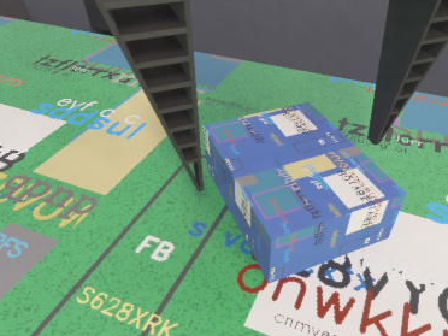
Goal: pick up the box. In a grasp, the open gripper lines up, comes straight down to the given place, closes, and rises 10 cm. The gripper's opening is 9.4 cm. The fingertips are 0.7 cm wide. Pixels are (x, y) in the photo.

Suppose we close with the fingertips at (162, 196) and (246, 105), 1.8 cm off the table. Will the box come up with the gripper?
No
